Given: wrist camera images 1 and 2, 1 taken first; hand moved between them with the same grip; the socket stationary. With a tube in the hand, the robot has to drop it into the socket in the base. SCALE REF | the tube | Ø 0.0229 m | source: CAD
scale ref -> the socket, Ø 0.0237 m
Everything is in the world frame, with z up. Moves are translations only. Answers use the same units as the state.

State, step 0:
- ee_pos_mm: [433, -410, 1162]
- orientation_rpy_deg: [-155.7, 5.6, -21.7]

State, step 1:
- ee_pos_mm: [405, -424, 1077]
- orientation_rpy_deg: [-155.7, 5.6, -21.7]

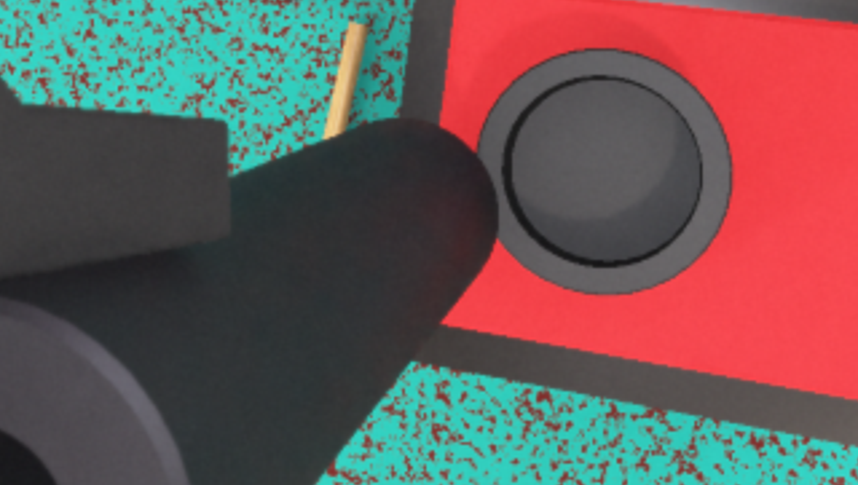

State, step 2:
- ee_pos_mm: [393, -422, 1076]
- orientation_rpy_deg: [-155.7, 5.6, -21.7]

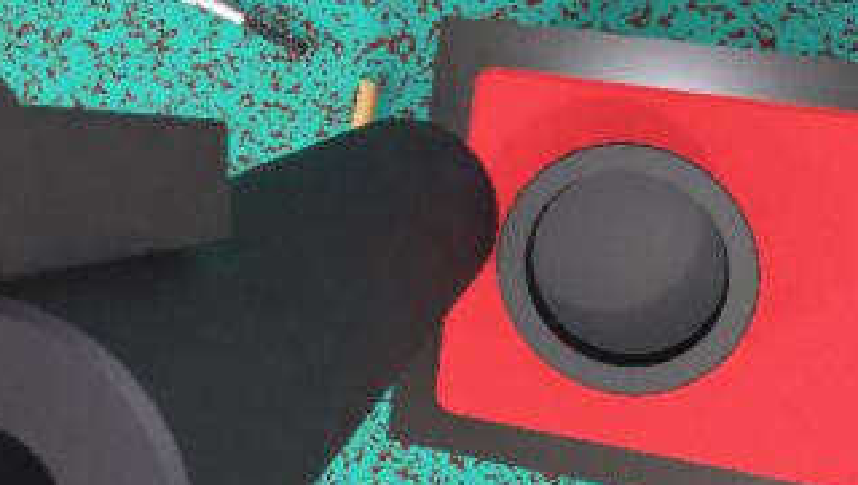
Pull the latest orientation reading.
[-155.7, 5.6, -21.7]

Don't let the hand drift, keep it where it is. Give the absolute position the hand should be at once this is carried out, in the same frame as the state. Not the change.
[393, -422, 1076]
